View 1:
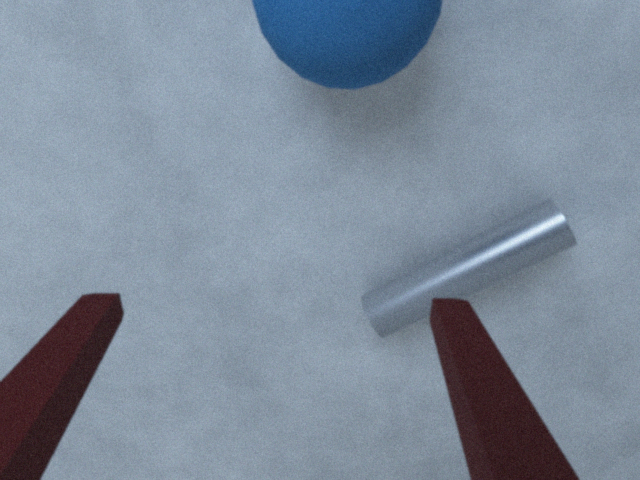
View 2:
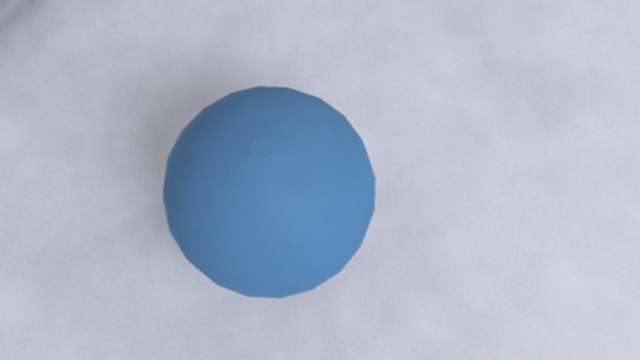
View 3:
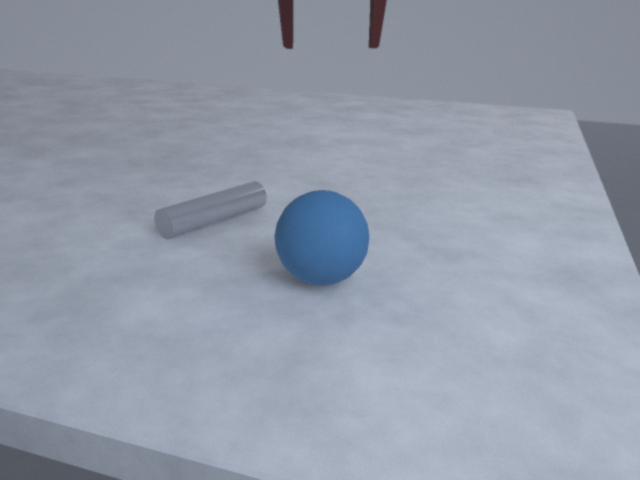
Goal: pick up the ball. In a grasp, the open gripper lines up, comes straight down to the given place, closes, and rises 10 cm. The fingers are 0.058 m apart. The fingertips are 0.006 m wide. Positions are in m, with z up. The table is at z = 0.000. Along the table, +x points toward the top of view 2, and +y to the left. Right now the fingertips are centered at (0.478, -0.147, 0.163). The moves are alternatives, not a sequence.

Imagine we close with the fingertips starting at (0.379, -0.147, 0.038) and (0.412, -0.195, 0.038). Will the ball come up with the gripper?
No.

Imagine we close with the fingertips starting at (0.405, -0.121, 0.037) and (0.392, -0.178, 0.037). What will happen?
A finger hits the ball on the way in.
